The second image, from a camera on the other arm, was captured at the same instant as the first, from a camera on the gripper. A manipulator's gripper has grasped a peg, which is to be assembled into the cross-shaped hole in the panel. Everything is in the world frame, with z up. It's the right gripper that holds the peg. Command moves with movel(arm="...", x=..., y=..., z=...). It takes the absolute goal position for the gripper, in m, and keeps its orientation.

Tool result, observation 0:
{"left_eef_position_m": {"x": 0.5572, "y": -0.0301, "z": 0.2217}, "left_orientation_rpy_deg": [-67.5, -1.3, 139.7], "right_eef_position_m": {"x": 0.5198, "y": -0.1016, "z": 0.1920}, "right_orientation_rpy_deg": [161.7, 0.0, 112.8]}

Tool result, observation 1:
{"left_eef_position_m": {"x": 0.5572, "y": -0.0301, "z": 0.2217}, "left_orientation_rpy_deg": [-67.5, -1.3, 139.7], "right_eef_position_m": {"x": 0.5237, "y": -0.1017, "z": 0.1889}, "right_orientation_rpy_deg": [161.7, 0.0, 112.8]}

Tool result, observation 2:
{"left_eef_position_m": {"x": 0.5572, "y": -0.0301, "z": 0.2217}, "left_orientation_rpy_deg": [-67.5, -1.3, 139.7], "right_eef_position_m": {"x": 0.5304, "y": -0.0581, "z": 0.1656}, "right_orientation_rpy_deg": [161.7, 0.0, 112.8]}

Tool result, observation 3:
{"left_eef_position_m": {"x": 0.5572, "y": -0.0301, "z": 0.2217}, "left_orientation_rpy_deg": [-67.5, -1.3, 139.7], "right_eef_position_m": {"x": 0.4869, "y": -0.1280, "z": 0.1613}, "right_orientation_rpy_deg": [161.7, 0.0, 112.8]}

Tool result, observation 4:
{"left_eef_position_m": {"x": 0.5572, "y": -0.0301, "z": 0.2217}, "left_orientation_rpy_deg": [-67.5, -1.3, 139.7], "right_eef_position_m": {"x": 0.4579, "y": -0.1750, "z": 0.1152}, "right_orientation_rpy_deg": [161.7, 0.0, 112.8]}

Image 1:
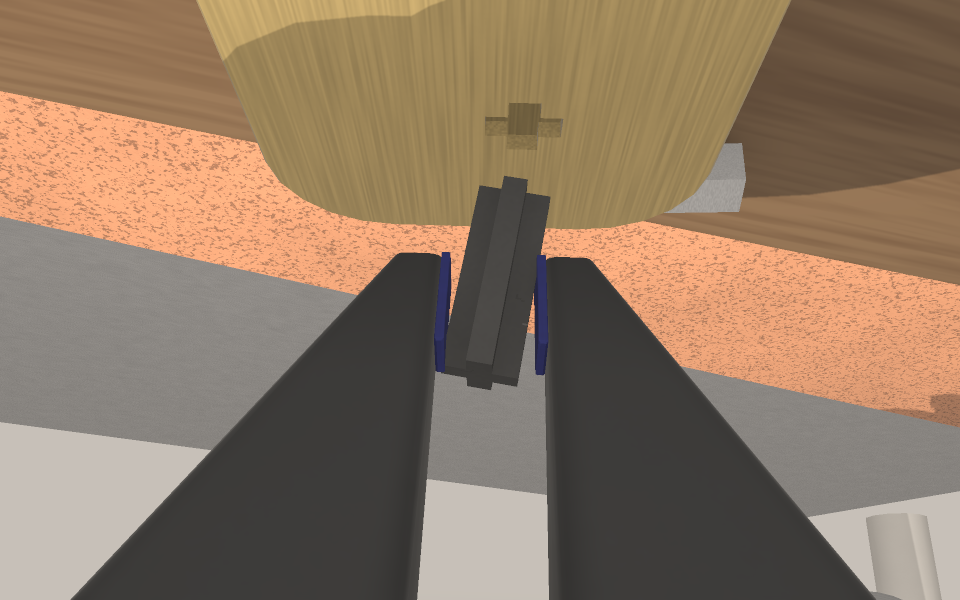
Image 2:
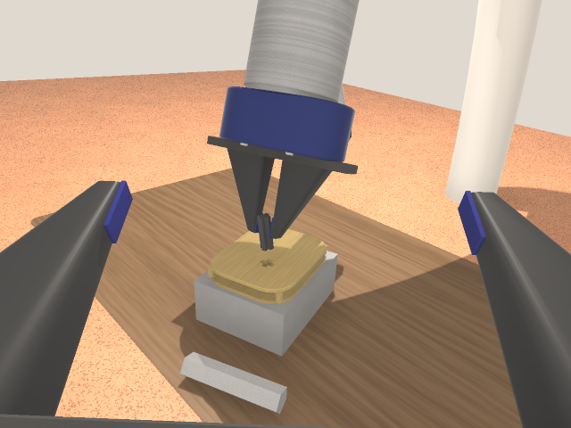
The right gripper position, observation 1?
{"x": 0.5237, "y": -0.1017, "z": 0.1889}
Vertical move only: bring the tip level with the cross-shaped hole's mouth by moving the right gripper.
movel(arm="right", x=0.4579, y=-0.1750, z=0.1034)
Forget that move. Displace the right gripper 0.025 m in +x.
movel(arm="right", x=0.4829, y=-0.1750, z=0.1152)
